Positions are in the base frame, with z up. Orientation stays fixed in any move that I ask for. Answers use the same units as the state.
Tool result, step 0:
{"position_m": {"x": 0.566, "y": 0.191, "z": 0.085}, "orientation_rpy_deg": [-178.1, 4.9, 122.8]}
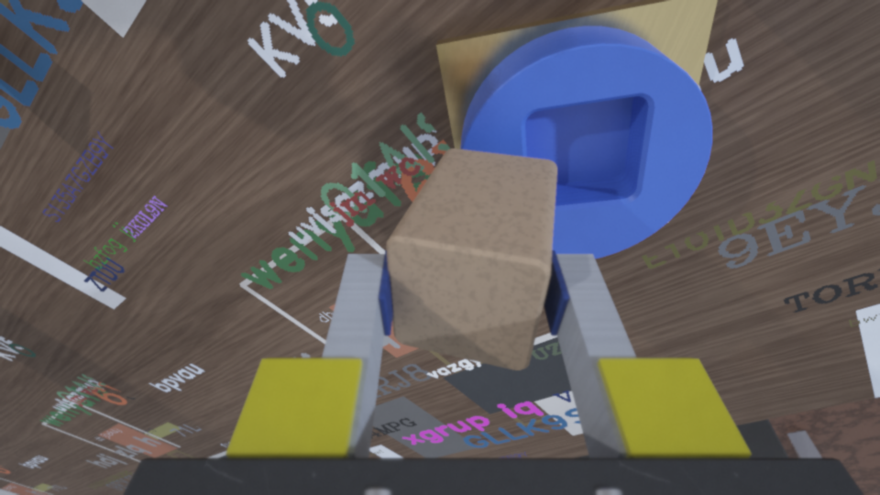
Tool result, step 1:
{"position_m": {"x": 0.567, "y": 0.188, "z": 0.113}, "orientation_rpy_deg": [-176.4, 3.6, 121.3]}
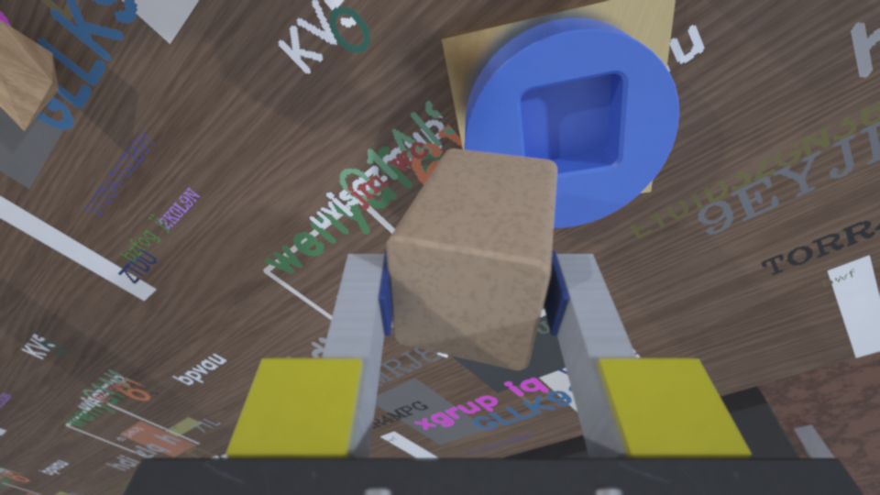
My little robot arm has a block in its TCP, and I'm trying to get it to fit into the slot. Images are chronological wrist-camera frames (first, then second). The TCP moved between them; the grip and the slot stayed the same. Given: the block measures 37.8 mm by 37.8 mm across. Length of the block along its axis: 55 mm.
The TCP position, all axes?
{"x": 0.567, "y": 0.188, "z": 0.113}
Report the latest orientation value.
[-176.4, 3.6, 121.3]
